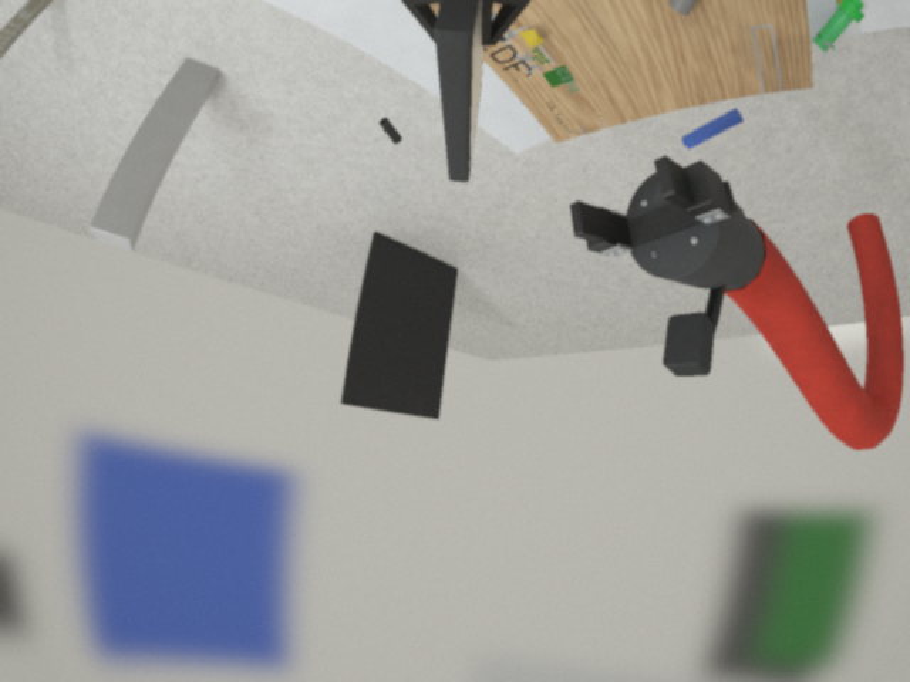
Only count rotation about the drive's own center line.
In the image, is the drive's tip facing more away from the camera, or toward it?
away
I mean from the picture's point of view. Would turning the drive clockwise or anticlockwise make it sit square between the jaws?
anticlockwise
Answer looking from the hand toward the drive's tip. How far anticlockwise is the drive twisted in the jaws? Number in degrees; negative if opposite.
-7
